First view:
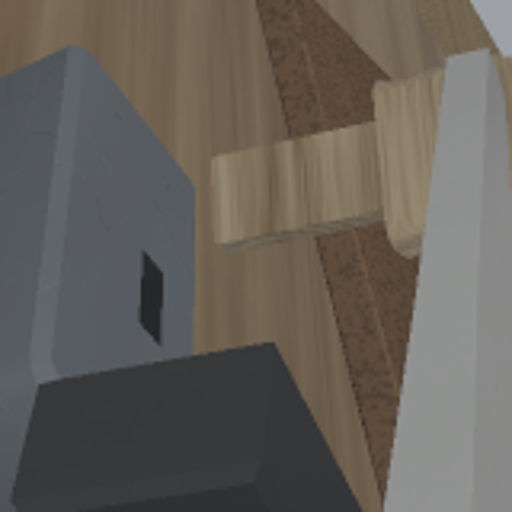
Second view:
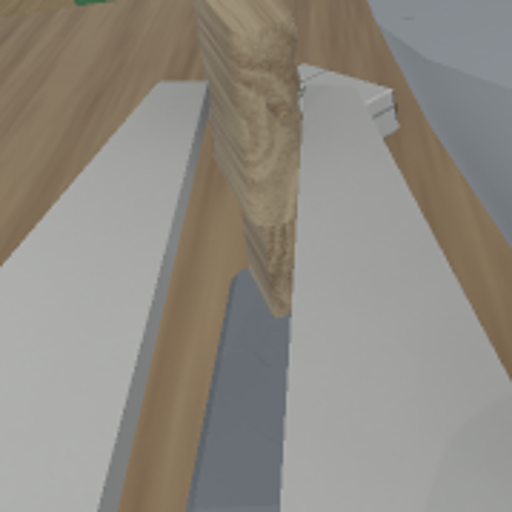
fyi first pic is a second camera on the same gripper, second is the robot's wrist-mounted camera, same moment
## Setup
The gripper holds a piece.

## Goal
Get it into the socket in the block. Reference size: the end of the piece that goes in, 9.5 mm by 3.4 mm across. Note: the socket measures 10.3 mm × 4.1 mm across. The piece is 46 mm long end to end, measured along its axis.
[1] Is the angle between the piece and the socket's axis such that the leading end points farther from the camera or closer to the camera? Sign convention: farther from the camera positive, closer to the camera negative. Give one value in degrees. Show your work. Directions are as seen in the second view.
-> Leading end at (273, 291)
30 mm back along its center line: (252, 110)
If it were straight, that would be at (235, 91)
The difference has a component of 17.6 px closer to the camera
At about 3.17 px/mm, that's 17.6 / 3.17 = 5.6 mm
Its rear end leans asin(5.6 / 30) = 11° that way, so its leading end points farther from the camera
Final answer: 11
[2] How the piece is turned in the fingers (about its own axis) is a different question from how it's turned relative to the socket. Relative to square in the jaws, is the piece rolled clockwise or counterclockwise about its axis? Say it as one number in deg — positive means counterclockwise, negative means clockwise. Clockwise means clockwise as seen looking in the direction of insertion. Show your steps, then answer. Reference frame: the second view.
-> Across its leading end, its midline runs from (262, 295) to (283, 287)
Square in the fingers, that would run from (261, 291) to (284, 291)
So it's rolled about 25° counterclockwise
Final answer: 25
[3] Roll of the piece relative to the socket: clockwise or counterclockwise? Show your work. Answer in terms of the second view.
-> Across its leading end, its midline runs from (262, 295) to (283, 287)
Matched to the socket, that would run from (261, 291) to (284, 291)
So it's rolled about 25° counterclockwise
Final answer: Counterclockwise
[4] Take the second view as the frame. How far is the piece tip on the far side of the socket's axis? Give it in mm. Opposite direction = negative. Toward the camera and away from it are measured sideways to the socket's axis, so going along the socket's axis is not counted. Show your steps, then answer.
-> The second view: leading end at (273, 291), socket at (334, 370)
The first view: leading end at (219, 205), socket at (151, 297)
Let g be the gap along the axis, d the offset away from the second view's camera, and s the offset to the right in the second view
s ≈ -6.4 mm
In the second view it looks 10.9 mm out along the axis: 0.77 g + 0.64 d + 0.02 s = 10.9
In the first view it looks -6.1 mm across the axis (down is positive): -0.78 d + 0.62 s = -6.1
Solving: g = 12.1 mm, d = 2.7 mm
Final answer: 2.7
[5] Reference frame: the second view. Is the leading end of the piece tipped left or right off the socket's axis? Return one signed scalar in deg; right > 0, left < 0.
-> -4
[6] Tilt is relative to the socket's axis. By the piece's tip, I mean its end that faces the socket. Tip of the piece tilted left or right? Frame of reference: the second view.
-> Left
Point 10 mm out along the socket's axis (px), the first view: (233, 262)
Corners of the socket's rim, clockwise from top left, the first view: (143, 250), (162, 273), (160, 345), (139, 322)
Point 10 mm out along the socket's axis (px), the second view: (324, 308)
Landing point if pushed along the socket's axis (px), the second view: (287, 365)
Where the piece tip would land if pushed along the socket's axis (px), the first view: (119, 248)
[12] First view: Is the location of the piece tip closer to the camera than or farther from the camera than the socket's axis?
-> Closer
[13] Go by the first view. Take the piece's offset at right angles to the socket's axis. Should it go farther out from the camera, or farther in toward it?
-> Farther out from the camera, 3.3 mm.
